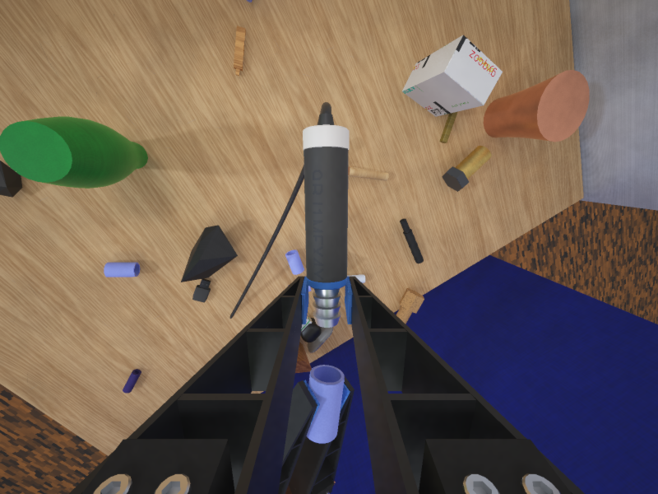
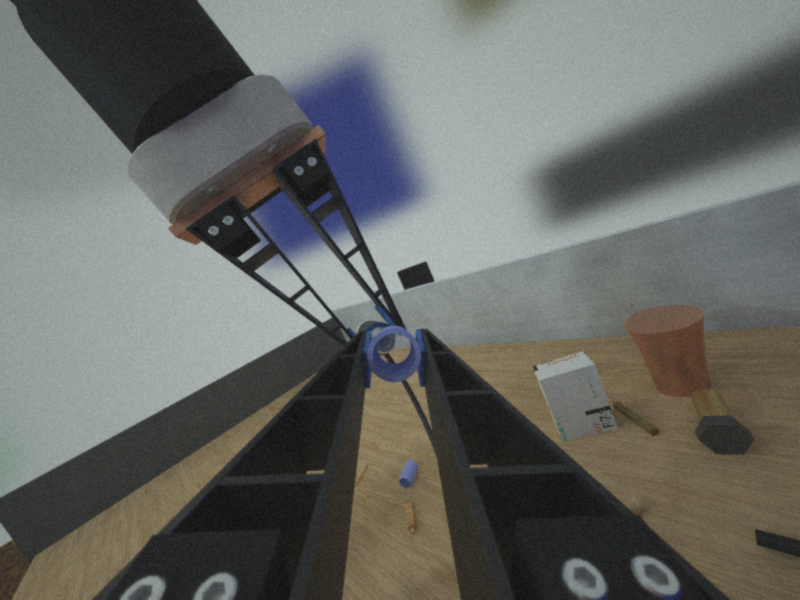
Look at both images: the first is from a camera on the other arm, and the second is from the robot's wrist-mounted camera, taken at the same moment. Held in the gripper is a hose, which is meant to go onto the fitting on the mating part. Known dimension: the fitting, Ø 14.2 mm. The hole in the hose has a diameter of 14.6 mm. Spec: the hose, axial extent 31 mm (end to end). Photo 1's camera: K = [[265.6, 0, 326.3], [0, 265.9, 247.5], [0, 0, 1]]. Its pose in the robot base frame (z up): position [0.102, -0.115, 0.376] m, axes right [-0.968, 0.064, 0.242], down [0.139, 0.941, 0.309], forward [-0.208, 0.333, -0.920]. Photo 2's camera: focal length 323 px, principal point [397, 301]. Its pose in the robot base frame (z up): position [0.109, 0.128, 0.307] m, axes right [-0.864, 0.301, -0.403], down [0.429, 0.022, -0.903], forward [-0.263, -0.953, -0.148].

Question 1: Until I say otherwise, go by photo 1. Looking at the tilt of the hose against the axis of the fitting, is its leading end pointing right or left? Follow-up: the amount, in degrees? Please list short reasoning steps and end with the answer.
Leading end at [327, 374]
30 mm back along its center line: [320, 426]
If it were straight, that would be at [327, 422]
The difference has a component of 6.8 px left
At about 1.84 px/mm, that's 6.8 / 1.84 = 3.7 mm
Its rear end leans asin(3.7 / 30) = 7° that way, so its leading end points right
=> 7 degrees right
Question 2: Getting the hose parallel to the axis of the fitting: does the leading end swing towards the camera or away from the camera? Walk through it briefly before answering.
Leading end at [327, 374]
30 mm back along its center line: [320, 426]
If it were straight, that would be at [327, 422]
The difference has a component of 5.0 px towards the camera
At about 1.58 px/mm, that's 5.0 / 1.58 = 3.2 mm
Its rear end leans asin(3.2 / 30) = 6° that way, so its leading end points away from the camera
=> towards
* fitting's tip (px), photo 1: [327, 322]
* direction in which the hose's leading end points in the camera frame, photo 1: [0.12, -0.99, -0.10]
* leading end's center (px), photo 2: [393, 346]
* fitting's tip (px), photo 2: [384, 341]
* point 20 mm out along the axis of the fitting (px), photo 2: [390, 344]
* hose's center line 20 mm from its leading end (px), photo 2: [394, 351]
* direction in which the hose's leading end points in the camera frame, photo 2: [-0.01, 0.05, 1.00]
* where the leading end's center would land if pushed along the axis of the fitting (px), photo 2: [384, 341]
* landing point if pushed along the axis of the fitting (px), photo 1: [327, 322]
